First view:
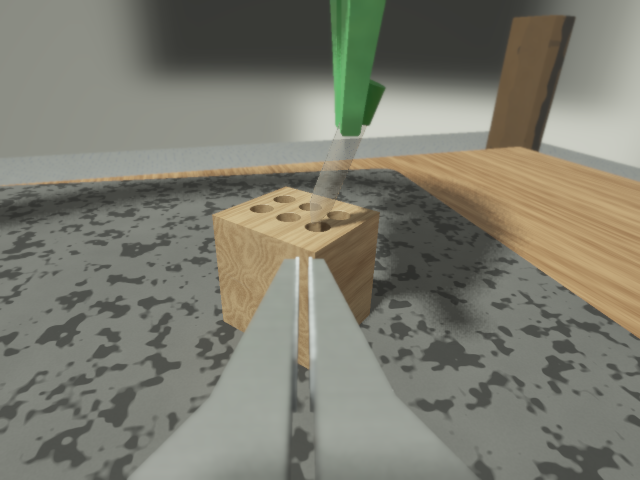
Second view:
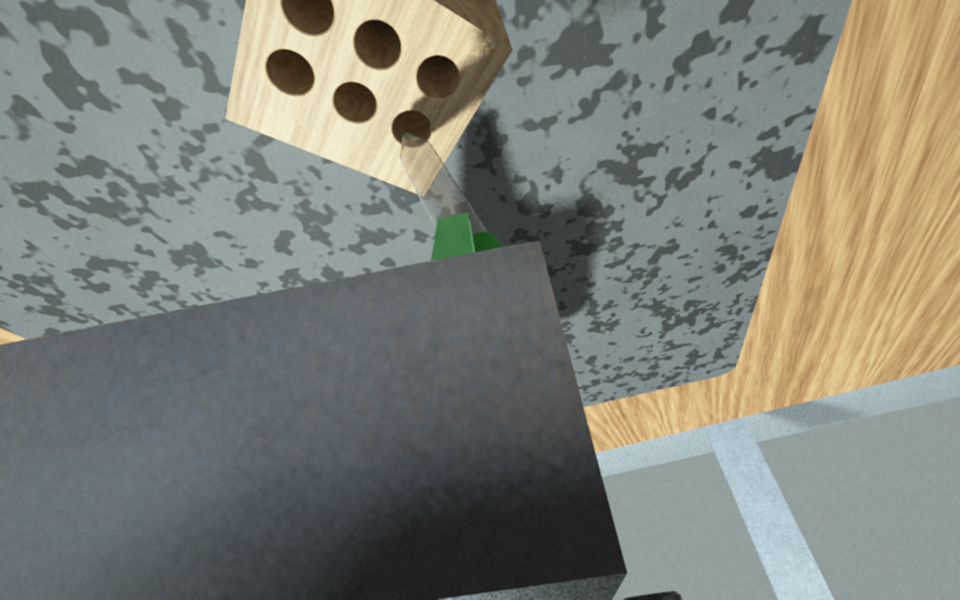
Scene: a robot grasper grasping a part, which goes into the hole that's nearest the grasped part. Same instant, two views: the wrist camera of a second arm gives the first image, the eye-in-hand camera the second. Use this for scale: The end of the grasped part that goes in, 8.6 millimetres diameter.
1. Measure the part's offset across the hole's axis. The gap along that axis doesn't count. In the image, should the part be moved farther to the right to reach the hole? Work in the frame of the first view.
Yes
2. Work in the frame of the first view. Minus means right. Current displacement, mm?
1.5 mm
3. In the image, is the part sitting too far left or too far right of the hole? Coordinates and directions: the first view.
Left
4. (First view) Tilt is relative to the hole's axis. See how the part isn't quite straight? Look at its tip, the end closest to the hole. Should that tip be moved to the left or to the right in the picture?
Right
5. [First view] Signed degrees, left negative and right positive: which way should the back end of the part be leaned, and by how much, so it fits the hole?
-18°
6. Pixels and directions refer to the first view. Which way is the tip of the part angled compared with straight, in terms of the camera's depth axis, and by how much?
Away from the camera, 5°
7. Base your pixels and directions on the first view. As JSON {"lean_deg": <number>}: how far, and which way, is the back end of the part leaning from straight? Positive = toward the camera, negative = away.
{"lean_deg": 5}
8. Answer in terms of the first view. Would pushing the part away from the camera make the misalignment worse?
No
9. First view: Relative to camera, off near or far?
Near
